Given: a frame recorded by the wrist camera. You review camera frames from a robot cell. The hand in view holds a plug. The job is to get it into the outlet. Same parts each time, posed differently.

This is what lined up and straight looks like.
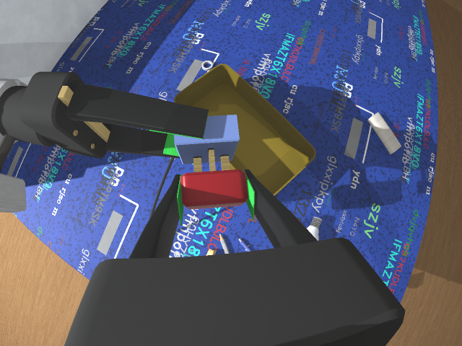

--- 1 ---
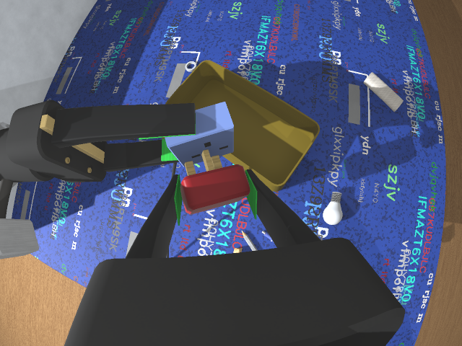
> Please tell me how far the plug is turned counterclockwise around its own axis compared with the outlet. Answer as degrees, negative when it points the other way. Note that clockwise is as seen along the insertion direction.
-15
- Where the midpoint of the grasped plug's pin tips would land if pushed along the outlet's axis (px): (203, 154)
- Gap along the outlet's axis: 0.1 mm

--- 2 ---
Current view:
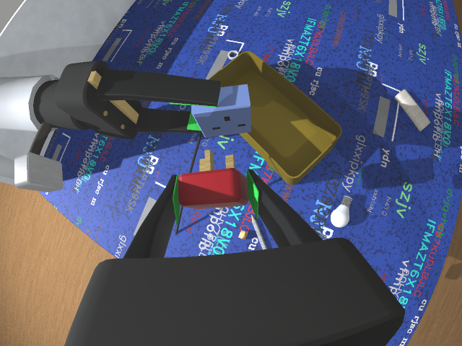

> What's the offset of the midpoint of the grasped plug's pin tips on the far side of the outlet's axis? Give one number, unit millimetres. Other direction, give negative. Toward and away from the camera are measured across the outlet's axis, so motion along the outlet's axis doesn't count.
-6.1

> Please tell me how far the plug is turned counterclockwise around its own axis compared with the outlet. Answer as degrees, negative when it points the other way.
11
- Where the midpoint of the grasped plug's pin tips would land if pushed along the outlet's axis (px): (210, 121)
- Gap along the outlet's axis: 27.7 mm

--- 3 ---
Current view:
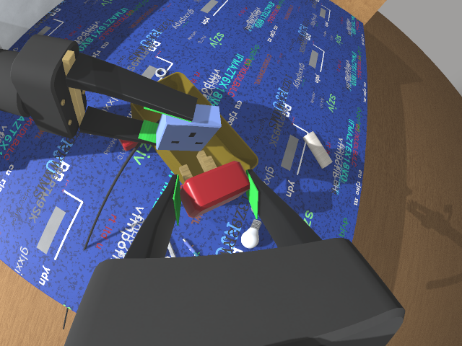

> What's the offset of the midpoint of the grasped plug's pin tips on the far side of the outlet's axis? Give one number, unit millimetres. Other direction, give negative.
-15.5

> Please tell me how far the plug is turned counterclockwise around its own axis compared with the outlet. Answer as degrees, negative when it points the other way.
3
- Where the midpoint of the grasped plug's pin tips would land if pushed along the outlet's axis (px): (195, 130)
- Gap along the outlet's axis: 22.6 mm

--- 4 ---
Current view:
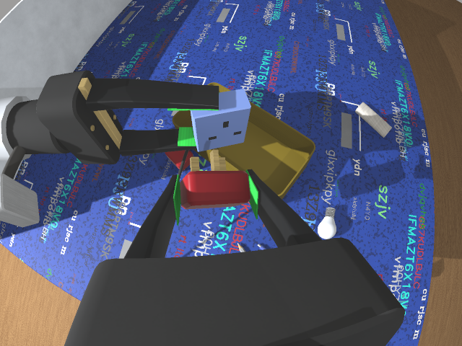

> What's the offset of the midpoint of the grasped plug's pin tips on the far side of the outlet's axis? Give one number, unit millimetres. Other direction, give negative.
-4.7

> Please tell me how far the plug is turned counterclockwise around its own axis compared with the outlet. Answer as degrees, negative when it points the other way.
-16
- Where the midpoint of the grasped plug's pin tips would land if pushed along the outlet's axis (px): (205, 132)
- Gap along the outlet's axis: 20.2 mm

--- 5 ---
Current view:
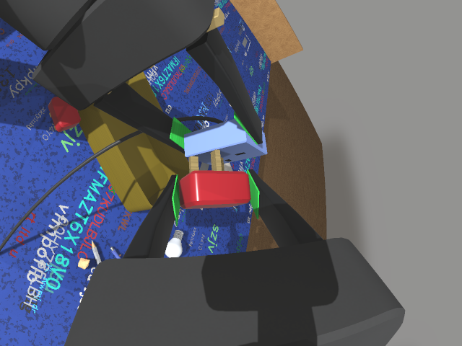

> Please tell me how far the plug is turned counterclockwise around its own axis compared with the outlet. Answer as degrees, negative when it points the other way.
34
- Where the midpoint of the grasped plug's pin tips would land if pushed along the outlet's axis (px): (210, 152)
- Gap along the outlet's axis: 1.3 mm

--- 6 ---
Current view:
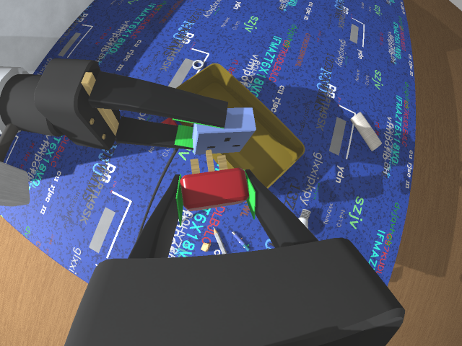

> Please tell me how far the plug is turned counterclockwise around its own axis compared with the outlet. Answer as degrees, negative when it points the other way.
4
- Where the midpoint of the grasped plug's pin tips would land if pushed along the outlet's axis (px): (206, 139)
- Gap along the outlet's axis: 11.6 mm
